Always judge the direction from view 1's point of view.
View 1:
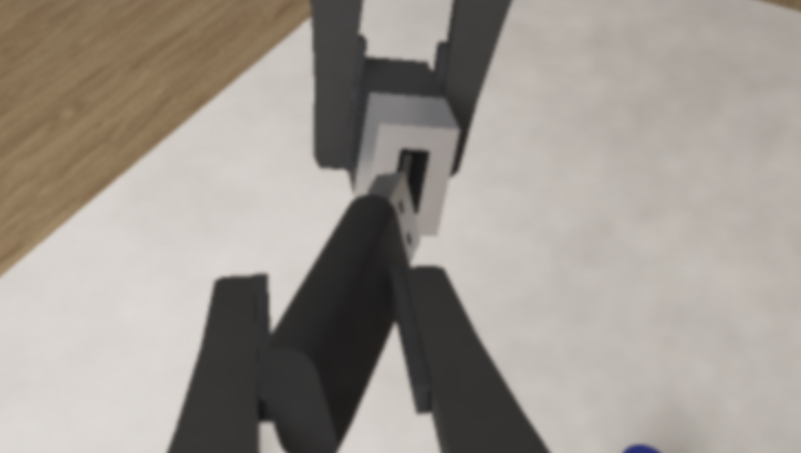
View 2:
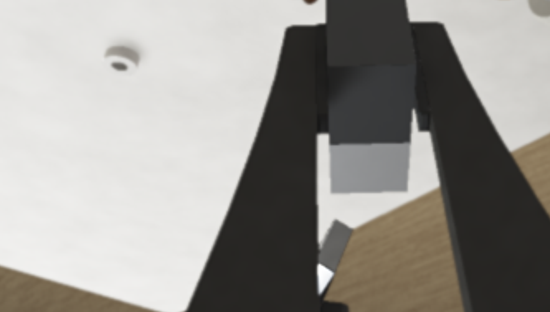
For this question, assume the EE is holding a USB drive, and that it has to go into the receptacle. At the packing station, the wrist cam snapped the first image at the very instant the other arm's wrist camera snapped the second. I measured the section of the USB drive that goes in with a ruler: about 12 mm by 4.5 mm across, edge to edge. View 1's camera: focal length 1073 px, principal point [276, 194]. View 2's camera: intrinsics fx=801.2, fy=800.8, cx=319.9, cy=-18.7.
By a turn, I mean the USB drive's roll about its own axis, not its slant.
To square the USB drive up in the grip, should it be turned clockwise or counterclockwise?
clockwise
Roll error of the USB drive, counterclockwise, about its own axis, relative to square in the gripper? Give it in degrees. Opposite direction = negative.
13
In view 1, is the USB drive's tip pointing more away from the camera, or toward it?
away
